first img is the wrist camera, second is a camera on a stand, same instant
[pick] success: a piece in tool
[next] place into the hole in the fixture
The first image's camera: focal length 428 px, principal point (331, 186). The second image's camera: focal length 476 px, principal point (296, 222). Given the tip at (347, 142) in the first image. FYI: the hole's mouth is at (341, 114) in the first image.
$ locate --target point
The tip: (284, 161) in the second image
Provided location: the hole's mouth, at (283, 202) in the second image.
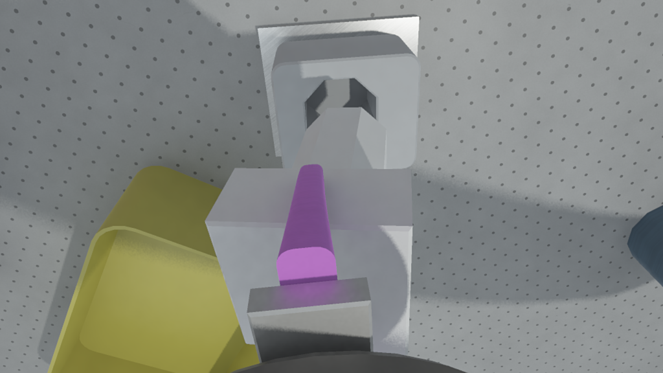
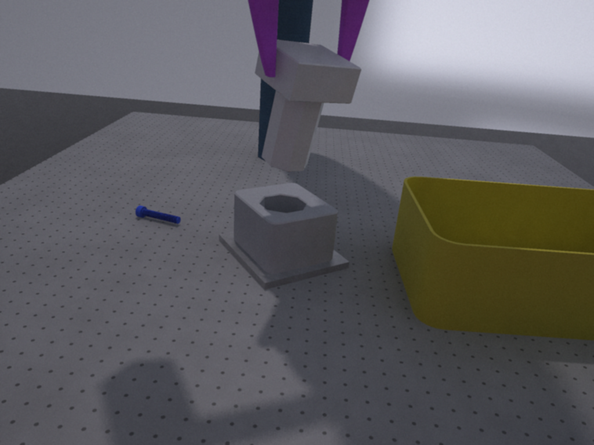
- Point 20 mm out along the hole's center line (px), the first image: (343, 128)
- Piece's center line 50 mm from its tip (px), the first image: (333, 207)
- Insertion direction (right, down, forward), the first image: [-0.05, -0.52, 0.85]
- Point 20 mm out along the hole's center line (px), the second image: (284, 182)
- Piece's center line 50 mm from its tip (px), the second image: (297, 107)
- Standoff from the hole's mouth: 39 mm
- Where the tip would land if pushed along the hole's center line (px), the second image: (281, 203)
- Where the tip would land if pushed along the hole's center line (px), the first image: (341, 112)

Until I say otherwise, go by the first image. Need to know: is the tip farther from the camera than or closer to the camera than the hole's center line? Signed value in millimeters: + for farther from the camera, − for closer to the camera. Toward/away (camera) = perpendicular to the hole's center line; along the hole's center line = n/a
-1

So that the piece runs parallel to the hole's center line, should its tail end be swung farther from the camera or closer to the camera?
Closer

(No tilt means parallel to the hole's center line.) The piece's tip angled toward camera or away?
toward

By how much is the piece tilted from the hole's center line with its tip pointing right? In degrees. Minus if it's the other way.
11.5

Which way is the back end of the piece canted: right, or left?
It's canted left.

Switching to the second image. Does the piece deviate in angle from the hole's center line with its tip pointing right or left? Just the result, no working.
Left

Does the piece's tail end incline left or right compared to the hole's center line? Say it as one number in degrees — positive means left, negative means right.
-9.3
